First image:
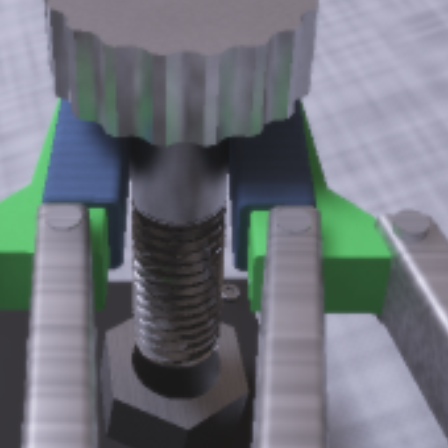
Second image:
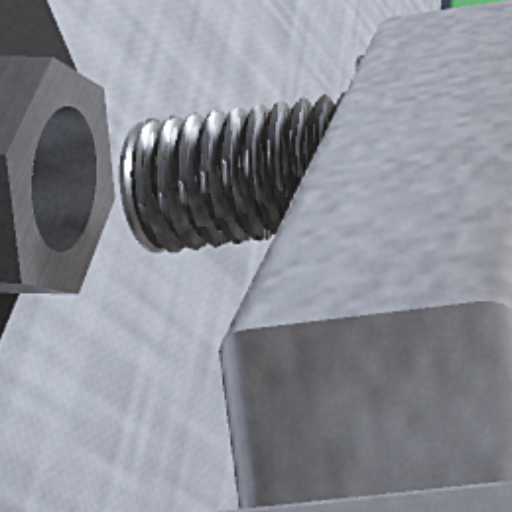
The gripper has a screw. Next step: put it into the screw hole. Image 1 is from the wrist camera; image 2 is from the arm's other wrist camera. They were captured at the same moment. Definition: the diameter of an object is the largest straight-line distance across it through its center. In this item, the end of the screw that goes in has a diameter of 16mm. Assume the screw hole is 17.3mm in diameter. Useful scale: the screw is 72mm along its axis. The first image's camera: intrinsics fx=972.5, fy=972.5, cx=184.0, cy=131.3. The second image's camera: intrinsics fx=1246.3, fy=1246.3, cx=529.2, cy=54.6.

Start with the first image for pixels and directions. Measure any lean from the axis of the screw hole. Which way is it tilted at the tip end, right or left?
right
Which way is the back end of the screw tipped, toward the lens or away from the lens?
Away from the lens
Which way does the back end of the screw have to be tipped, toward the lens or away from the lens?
Toward the lens
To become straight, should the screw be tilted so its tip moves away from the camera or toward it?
It should be tilted so its tip moves away from the camera.
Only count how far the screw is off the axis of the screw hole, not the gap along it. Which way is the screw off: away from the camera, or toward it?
toward
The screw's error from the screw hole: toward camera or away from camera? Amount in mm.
Toward camera, 3.0 mm.
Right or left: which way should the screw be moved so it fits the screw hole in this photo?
right
